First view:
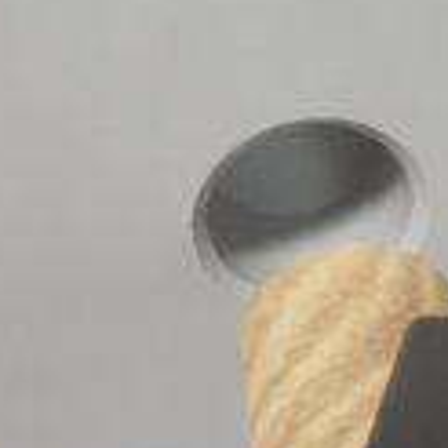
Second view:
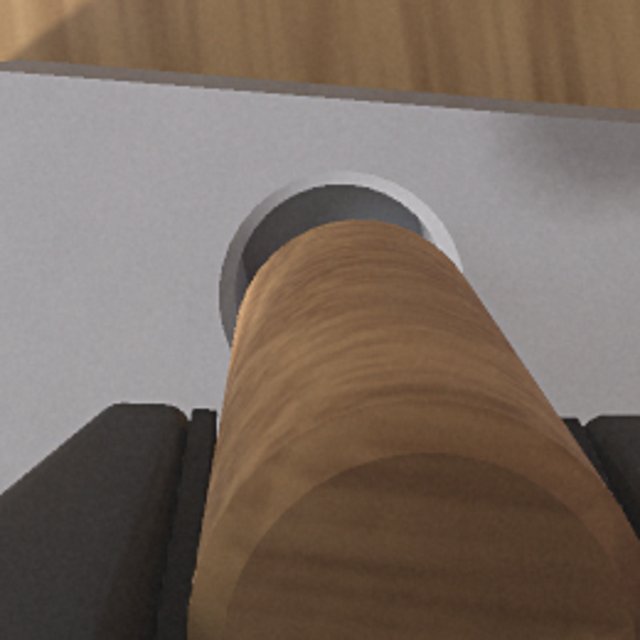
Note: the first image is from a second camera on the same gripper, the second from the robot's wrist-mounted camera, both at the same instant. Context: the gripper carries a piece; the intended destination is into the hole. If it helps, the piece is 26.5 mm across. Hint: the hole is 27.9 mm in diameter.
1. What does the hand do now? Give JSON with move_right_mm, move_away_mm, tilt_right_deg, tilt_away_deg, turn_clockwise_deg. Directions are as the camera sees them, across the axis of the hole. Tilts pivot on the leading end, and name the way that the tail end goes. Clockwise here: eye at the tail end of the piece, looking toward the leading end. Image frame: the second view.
{"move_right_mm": -0.8, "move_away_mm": 1.2, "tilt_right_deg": 0, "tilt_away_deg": 0, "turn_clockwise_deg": 0}
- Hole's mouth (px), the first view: [312, 222]
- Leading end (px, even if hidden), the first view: [346, 323]
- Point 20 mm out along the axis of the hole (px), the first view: [336, 319]
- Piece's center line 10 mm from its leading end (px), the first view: [361, 380]
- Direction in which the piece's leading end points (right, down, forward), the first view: [-0.19, -0.68, 0.70]
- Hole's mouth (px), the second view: [342, 295]
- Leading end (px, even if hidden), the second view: [358, 339]
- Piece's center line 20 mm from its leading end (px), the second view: [376, 423]
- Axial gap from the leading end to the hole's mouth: 20.0 mm
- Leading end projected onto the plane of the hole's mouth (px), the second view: [346, 284]
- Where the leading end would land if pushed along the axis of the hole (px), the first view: [322, 226]
